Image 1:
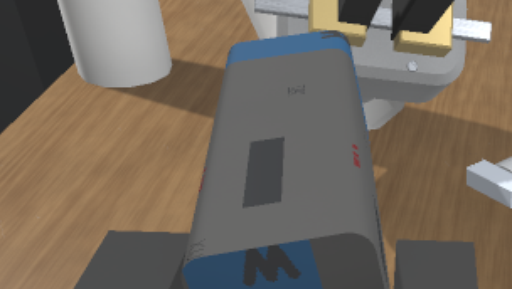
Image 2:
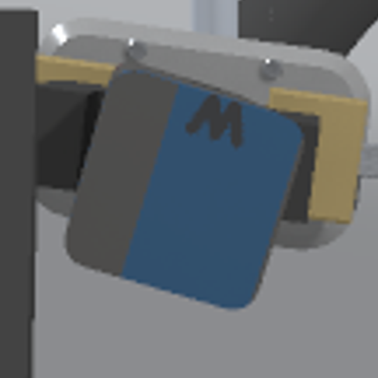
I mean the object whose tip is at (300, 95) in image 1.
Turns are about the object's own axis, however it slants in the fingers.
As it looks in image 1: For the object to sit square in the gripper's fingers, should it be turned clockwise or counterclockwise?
Clockwise
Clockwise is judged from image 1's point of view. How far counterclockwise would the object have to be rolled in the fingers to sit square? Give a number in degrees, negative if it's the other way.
-9.5
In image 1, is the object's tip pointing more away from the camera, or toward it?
Away
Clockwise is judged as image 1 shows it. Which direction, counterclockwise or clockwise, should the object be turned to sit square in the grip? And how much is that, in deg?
9.5° clockwise
